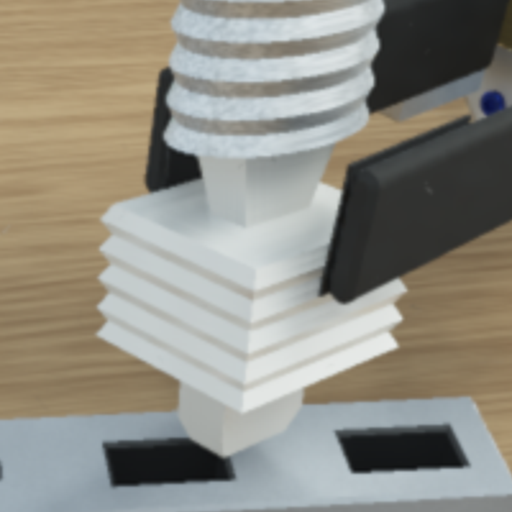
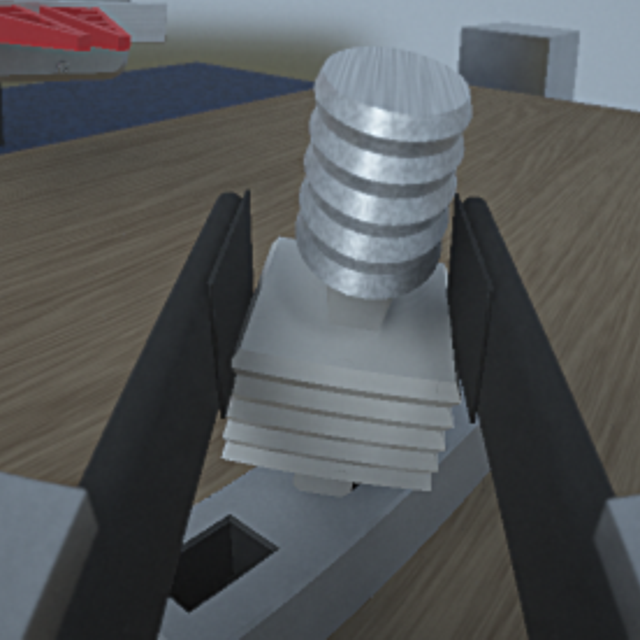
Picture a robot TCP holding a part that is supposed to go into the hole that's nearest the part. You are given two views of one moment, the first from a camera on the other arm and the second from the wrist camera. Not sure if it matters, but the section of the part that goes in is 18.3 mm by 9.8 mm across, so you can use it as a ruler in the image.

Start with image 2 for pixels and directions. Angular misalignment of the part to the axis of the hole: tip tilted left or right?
left
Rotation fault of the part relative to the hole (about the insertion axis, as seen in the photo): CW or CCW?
CCW
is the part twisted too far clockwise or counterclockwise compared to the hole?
counterclockwise
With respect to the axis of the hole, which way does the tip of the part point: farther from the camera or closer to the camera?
farther
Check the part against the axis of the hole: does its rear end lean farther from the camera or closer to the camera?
closer
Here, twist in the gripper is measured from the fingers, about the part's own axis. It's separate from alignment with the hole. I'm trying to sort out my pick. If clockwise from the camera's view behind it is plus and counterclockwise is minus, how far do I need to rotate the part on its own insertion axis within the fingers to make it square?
-3.5°
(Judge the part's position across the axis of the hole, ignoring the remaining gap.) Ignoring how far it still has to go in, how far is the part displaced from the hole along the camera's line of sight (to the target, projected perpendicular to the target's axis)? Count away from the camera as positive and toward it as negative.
-9.3 mm
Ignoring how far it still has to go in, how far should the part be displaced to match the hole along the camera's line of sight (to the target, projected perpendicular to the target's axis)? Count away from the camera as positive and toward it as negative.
+9.3 mm
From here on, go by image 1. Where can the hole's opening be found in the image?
(168, 460)
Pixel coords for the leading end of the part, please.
(237, 434)
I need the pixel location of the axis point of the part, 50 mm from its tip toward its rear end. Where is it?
(268, 130)
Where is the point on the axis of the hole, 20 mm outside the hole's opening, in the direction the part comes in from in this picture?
(176, 358)
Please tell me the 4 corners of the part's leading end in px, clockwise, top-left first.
(190, 438), (251, 412), (284, 430), (224, 457)
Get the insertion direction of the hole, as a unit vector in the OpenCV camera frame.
[-0.04, 0.75, 0.66]
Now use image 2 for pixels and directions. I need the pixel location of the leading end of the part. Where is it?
(323, 465)
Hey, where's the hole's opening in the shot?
(357, 453)
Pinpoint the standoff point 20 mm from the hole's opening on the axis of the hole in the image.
(364, 373)
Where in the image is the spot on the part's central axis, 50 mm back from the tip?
(368, 233)
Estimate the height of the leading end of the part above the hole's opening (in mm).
4.4 mm
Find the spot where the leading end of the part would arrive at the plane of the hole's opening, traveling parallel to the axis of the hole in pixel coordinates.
(323, 482)
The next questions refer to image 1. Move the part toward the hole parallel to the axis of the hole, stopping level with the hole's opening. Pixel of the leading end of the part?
(235, 455)
